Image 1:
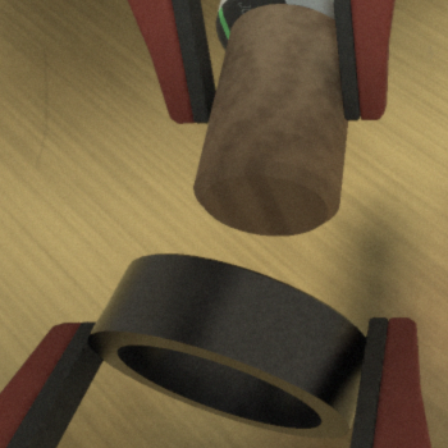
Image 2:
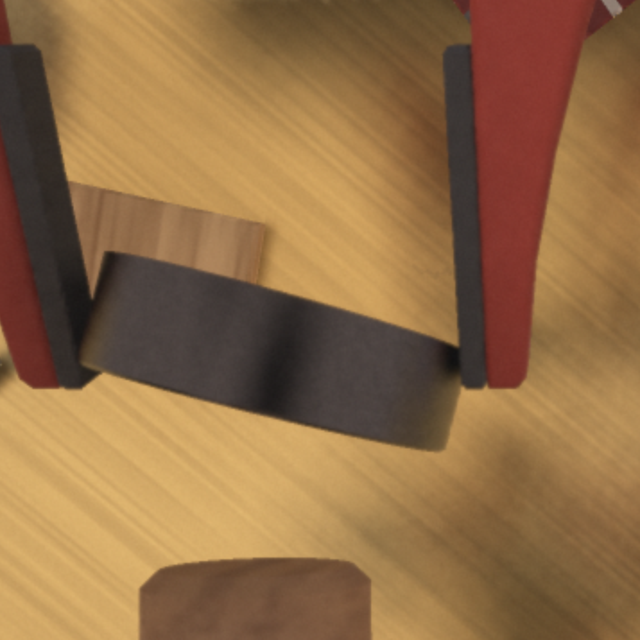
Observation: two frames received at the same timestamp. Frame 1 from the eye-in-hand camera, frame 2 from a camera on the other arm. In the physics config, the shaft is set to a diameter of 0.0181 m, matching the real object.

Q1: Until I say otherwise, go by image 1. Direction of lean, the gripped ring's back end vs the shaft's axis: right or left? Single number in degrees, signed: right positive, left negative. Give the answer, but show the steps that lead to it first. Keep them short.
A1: Leading end at [252, 316]
10 mm back along its center line: [215, 400]
If it were straight, that would be at [238, 403]
The difference has a component of 23.0 px left
At about 9.43 px/mm, that's 23.0 / 9.43 = 2.4 mm
Its back end leans asin(2.4 / 10) = 14° that way, so its leading end points right
=> -14

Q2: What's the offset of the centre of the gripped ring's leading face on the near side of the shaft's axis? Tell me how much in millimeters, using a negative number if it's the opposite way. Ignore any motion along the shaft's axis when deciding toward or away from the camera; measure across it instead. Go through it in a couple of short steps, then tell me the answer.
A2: Image 1: leading end at [252, 316], shaft at [266, 207]
Image 2: leading end at [270, 408], shaft at [258, 566]
Let g be the gap along the axis, d the offset away from image 1's camera, and s the offset to the right in image 1
s ≈ 0.5 mm
In image 1 it looks 12.7 mm out along the axis: 0.88 g + 0.48 d = 12.7
In image 2 it looks 1.0 mm across the axis (right is positive): 0.58 d - 0.81 s = 1.0
Solving: g = 13.1 mm, d = 2.4 mm
=> -2.4

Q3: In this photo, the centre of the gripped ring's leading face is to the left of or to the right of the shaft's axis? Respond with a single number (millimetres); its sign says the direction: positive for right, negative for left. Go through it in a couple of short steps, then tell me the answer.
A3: Leading end at [252, 316], shaft at [266, 207]
Gap along the axis ≈ 13.1 mm
Pushed straight on, it lands at [269, 217]
Its miss has a component of 4.3 px right
Scale that way ≈ 8.13 px/mm
Offset = 4.3 / 8.13 = 0.5 mm
=> 0.5

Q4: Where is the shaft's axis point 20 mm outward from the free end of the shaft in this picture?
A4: [239, 367]

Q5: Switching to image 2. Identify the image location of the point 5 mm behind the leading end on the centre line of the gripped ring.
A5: [285, 350]

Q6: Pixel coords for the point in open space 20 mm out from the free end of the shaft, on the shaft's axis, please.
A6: [257, 322]

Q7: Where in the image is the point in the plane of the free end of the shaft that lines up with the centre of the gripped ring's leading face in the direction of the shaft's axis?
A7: [271, 563]

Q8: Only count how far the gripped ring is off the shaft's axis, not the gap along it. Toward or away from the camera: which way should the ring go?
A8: Toward the camera

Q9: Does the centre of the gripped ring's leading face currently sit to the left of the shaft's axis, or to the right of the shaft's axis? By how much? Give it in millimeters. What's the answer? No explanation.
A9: Right, 1.0 mm

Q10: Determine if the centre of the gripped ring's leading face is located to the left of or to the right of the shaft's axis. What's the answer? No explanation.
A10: Right
